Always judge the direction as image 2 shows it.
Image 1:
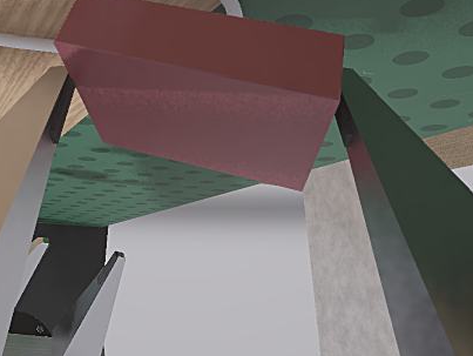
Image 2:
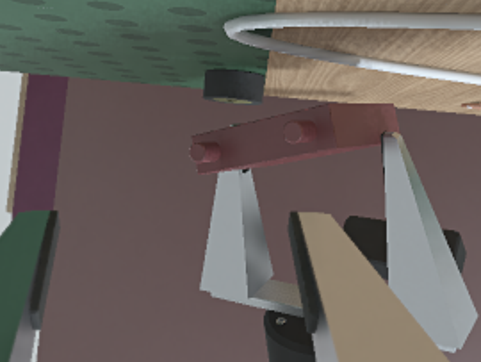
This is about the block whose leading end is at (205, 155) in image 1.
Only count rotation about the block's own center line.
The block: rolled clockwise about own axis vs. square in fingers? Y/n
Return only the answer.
No
